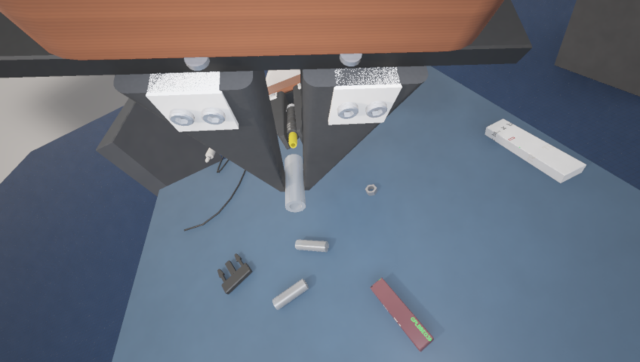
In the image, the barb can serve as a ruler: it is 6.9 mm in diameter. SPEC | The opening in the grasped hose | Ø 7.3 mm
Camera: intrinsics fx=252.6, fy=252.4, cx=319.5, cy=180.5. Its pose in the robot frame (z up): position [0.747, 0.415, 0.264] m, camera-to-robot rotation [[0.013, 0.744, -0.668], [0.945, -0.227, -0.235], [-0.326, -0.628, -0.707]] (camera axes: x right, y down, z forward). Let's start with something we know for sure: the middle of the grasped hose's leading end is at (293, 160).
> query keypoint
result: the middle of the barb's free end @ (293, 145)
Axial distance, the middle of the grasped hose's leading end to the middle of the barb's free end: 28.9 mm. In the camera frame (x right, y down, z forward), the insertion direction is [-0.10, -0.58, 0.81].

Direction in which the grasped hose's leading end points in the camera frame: [-0.09, -0.77, 0.63]
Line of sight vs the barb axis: 27.1 degrees
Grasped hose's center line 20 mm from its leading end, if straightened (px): (294, 176)
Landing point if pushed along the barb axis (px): (293, 141)

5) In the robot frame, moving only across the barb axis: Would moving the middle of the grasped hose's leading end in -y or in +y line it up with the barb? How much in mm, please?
1.2 mm -y

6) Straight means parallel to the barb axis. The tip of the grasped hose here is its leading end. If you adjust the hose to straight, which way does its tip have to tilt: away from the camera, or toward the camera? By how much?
Away from the camera, 15.4 degrees

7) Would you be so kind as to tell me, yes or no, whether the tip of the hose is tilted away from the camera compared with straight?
No

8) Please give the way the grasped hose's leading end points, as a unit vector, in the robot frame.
[-1.00, -0.06, 0.07]

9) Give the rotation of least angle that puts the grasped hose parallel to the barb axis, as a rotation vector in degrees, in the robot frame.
[1, -14, 6]

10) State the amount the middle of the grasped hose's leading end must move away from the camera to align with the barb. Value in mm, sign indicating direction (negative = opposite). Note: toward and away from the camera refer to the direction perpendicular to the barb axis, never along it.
3.1

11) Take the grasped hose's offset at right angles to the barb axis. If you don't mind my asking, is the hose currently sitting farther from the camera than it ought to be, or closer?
closer

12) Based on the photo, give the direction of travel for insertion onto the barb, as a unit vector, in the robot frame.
[-0.97, -0.16, -0.18]

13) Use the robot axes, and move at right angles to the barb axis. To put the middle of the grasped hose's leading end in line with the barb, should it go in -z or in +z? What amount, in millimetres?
2.8 mm -z
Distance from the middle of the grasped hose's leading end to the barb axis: 3.1 mm
